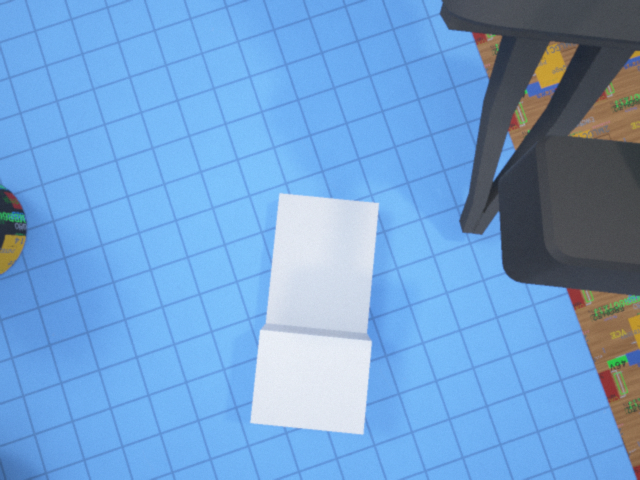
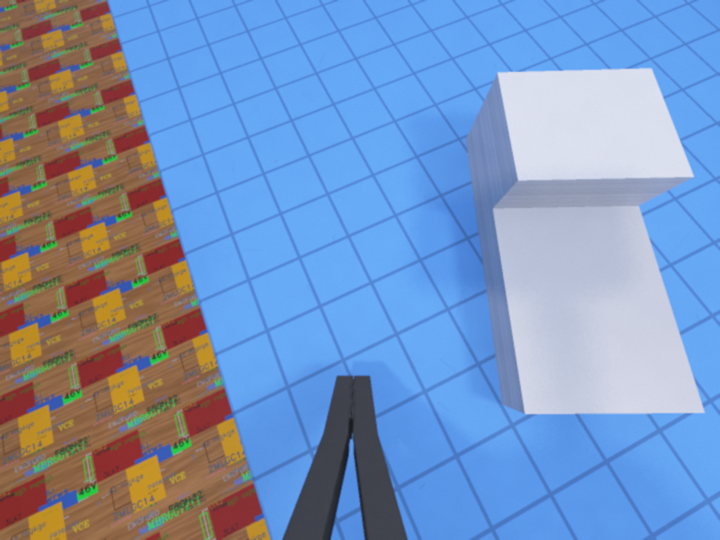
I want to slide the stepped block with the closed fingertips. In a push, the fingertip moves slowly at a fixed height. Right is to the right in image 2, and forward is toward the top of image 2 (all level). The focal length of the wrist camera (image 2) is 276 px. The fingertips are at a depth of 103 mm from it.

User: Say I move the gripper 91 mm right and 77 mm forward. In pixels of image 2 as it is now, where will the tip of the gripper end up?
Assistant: (560, 199)

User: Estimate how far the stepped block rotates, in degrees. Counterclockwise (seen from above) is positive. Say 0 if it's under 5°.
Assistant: 0

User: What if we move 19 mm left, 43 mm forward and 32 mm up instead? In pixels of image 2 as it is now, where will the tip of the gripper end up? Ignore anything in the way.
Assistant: (288, 248)

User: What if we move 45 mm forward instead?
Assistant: (354, 269)
